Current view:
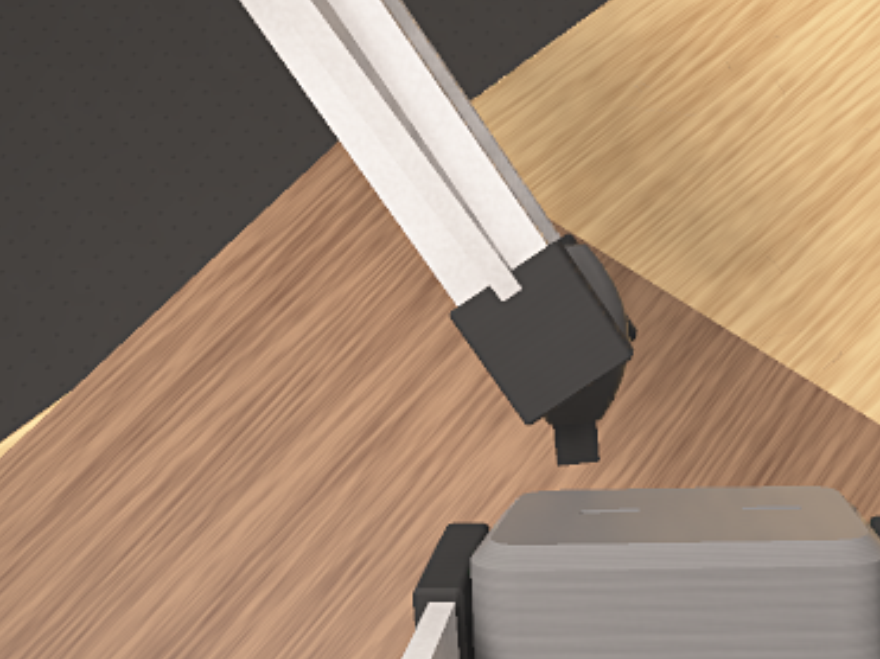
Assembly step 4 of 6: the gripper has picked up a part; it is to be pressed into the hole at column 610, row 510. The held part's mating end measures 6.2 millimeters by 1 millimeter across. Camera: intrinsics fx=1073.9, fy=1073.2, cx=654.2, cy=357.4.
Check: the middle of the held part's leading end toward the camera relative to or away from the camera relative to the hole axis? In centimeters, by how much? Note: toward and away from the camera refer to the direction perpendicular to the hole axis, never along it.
away, 2.51 cm

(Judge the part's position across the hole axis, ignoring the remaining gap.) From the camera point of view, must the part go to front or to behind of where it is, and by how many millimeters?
To front, 25.1 mm

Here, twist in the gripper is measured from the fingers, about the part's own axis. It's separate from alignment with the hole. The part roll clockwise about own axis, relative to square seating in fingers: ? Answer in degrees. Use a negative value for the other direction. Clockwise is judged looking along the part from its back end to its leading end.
-12.8

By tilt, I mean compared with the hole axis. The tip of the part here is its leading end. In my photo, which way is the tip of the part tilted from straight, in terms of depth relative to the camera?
Away from the camera

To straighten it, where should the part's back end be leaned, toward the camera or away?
It should be leaned away from the camera.

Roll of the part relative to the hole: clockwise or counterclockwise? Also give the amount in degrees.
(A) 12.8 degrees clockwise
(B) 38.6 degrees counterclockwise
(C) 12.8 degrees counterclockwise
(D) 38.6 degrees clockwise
C

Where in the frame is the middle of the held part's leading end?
(578, 463)

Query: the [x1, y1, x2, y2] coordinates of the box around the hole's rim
[580, 508, 639, 512]

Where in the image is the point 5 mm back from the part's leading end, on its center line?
(575, 429)

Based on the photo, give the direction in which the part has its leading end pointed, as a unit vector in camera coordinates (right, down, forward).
[0.07, 0.98, 0.17]

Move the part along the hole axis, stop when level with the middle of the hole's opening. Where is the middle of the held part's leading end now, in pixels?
(578, 474)
